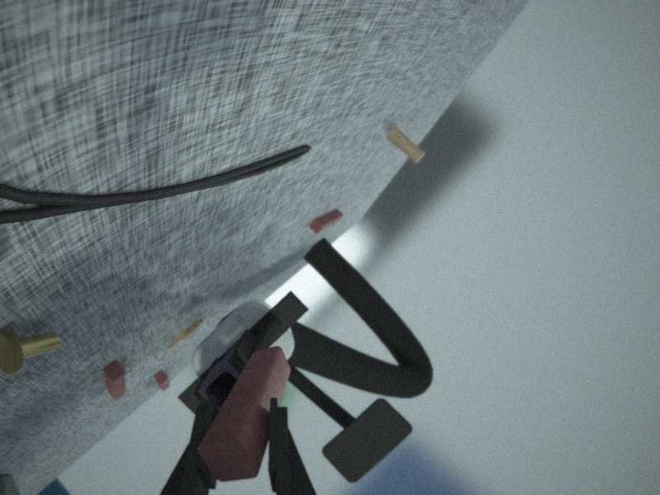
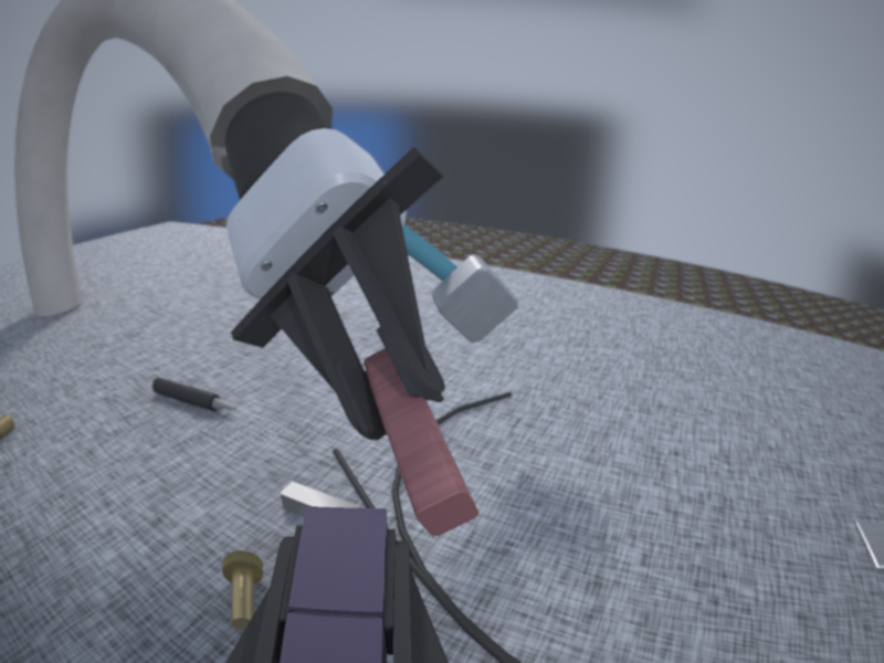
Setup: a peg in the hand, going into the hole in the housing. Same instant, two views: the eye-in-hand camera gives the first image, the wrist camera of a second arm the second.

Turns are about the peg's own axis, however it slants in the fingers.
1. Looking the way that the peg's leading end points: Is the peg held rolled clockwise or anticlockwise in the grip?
anticlockwise
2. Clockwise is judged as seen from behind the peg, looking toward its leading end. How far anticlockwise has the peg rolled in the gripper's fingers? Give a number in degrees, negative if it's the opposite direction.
21
